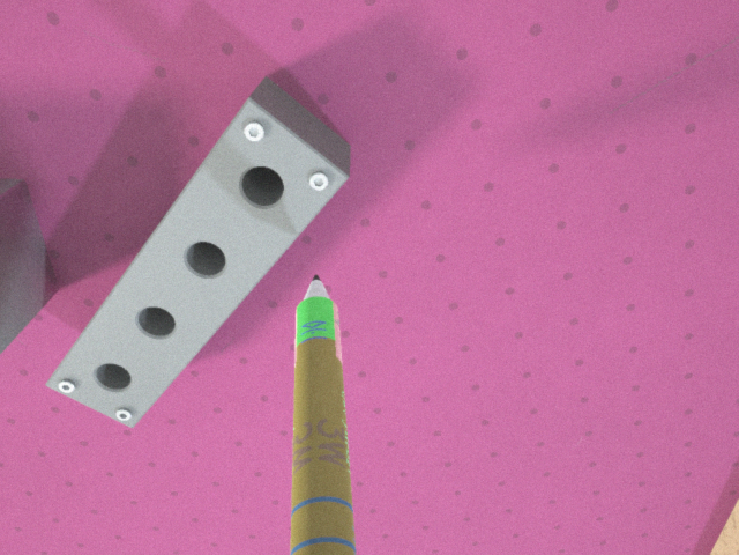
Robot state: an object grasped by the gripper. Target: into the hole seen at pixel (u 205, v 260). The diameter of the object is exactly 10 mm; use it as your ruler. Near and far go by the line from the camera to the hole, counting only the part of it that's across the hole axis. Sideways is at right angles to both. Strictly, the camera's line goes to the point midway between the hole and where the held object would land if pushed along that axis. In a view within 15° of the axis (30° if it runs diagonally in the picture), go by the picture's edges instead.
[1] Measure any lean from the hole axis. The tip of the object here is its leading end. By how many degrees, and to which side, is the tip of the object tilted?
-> 6° to the left
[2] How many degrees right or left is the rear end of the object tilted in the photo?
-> 6° right.
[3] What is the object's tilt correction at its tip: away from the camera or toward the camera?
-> The tip needs 5° away from the camera.
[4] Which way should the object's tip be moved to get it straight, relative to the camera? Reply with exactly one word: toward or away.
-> away
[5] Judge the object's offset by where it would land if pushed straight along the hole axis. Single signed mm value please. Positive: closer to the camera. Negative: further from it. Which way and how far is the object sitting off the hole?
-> 12
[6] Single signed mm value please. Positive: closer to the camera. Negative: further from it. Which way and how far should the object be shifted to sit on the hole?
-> -12
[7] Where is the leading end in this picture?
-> [316, 276]
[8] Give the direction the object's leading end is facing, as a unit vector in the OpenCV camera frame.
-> [-0.09, -0.61, 0.79]
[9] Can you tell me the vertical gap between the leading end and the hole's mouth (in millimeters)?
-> 10 mm
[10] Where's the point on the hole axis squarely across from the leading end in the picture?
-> [196, 278]
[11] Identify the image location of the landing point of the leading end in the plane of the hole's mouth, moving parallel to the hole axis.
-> [318, 257]
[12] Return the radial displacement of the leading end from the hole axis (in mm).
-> 31 mm
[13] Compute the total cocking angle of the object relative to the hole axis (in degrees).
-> 8°
